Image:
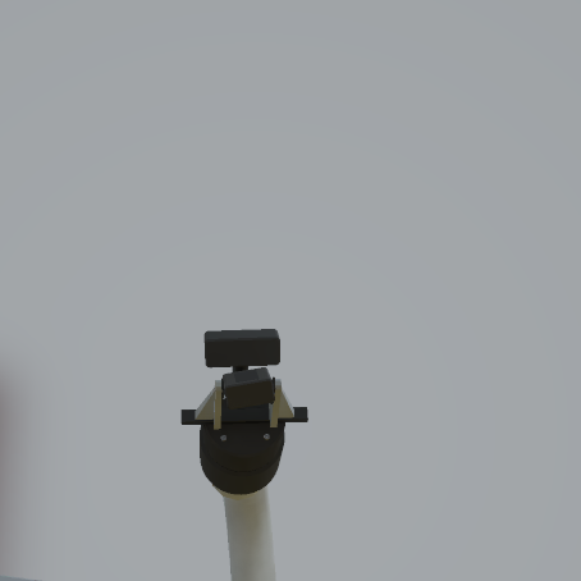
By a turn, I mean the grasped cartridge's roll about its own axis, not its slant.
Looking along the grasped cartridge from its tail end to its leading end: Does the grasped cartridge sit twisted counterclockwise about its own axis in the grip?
no

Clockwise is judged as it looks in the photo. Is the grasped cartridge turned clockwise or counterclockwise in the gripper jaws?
counterclockwise

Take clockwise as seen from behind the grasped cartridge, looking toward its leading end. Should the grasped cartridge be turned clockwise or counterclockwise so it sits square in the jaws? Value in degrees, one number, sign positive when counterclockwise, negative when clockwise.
9
